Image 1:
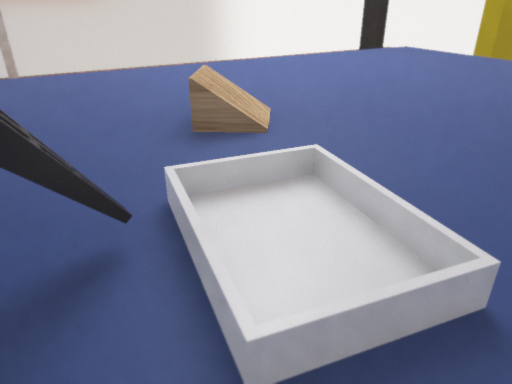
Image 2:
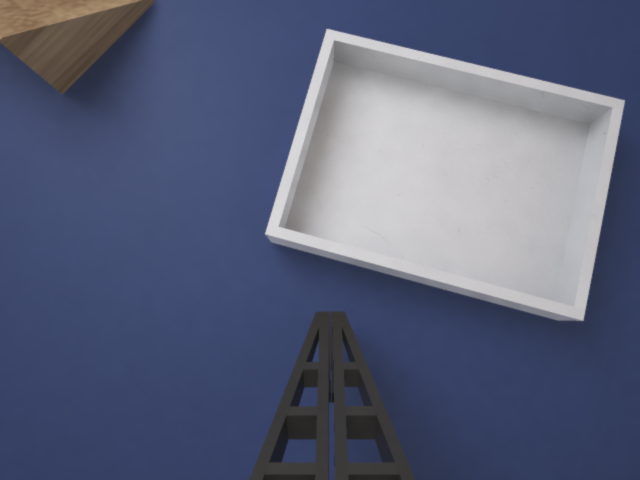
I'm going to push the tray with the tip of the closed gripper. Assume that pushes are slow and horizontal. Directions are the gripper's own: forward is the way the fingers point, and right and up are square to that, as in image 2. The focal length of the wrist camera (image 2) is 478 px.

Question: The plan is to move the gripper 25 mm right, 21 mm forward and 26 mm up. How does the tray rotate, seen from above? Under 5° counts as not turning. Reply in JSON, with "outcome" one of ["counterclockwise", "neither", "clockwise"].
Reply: {"outcome": "neither"}

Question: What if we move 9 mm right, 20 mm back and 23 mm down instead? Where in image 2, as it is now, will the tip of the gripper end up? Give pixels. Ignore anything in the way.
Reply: (355, 402)
